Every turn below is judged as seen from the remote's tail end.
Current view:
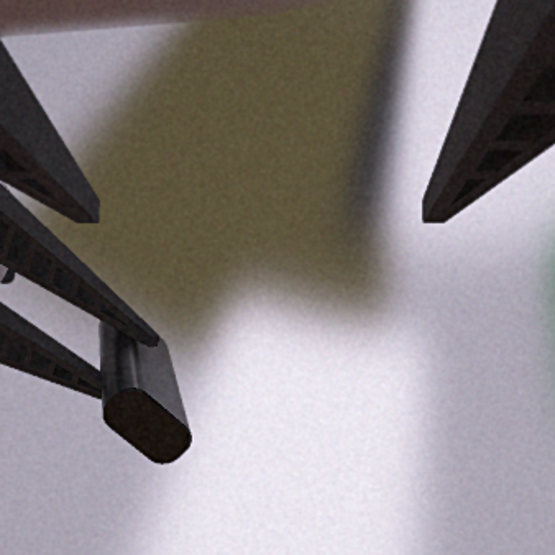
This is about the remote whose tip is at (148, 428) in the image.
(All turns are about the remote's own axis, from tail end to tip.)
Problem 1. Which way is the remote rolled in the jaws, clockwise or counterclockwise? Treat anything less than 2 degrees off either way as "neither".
Counterclockwise
